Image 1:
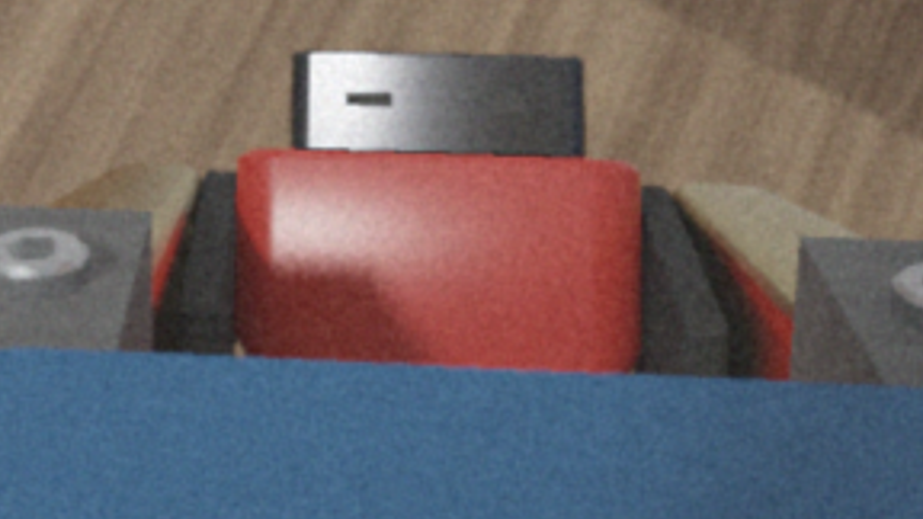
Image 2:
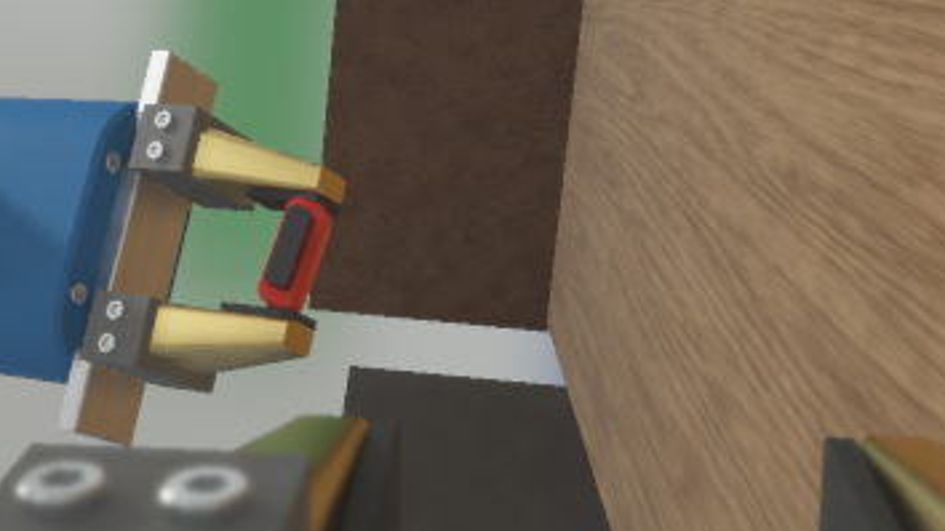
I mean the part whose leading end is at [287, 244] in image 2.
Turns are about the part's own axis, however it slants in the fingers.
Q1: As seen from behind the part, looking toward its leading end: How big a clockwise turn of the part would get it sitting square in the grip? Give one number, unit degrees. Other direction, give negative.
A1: 7
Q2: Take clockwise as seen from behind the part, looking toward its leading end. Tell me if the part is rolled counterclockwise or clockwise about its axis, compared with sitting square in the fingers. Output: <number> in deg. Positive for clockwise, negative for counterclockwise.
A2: -7
